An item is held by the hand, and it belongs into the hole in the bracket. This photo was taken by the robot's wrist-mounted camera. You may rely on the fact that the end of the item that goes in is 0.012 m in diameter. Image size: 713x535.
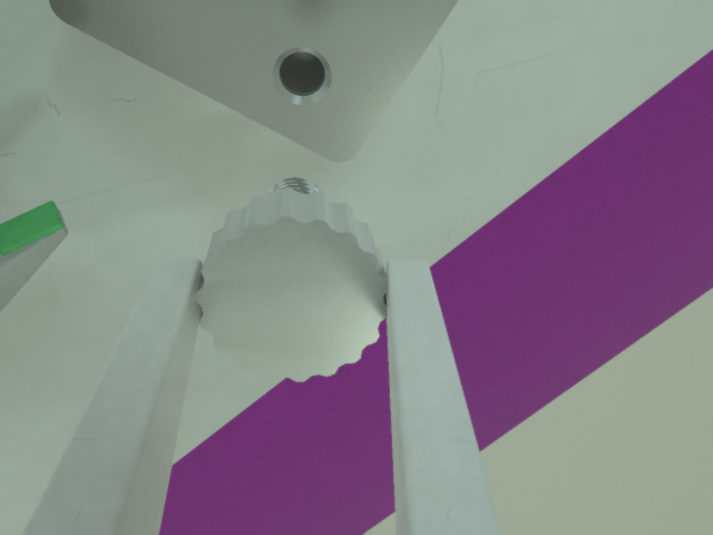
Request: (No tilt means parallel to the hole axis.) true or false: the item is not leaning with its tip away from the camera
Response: false

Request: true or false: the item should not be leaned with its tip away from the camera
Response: true

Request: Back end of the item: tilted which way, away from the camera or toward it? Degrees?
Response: Toward the camera, 9°

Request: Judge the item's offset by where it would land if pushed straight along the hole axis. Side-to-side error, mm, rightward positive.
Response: 0.7 mm

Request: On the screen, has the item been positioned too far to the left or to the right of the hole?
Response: It has been positioned too far to the right.
